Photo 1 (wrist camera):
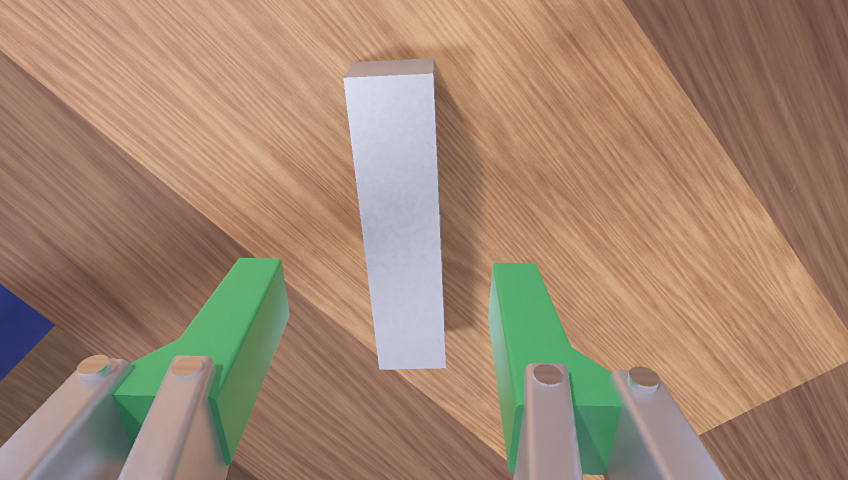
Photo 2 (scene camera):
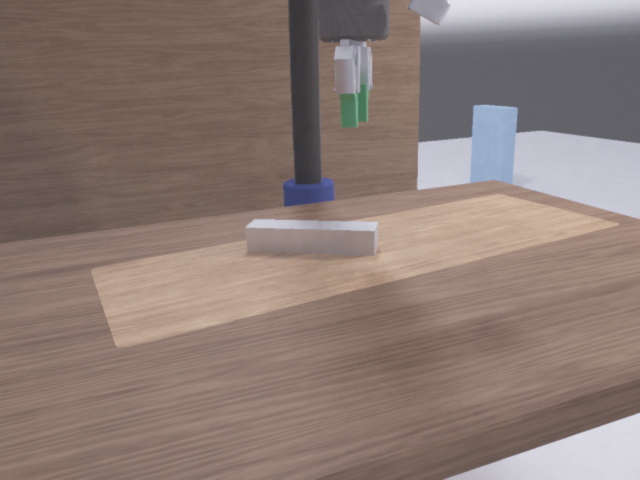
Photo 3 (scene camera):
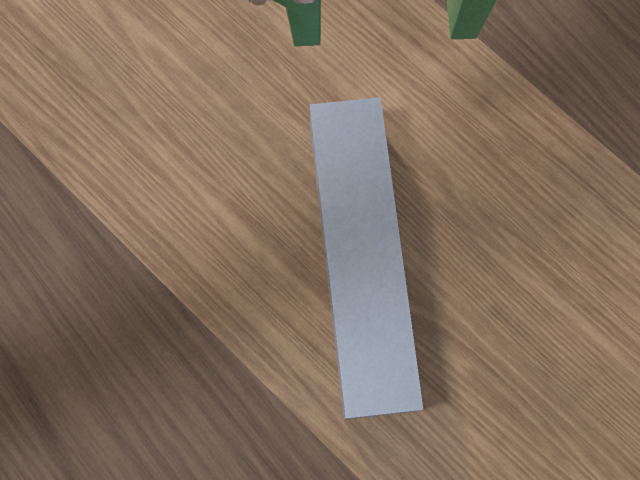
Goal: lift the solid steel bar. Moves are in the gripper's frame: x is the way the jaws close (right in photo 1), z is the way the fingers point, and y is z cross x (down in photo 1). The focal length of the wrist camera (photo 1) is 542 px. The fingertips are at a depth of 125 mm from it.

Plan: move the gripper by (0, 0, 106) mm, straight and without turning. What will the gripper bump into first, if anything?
Nothing

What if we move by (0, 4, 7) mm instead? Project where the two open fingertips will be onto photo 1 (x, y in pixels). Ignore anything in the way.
(292, 285) and (485, 289)

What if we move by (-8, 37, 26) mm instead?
(294, 338) and (447, 342)

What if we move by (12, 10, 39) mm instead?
(361, 241) and (517, 244)

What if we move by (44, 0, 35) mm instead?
(470, 220) and (635, 222)

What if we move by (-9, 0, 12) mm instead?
(262, 260) and (450, 264)

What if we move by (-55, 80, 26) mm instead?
(173, 432) and (308, 436)

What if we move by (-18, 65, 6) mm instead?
(255, 454) and (411, 458)

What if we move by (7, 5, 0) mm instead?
(316, 306) and (517, 310)
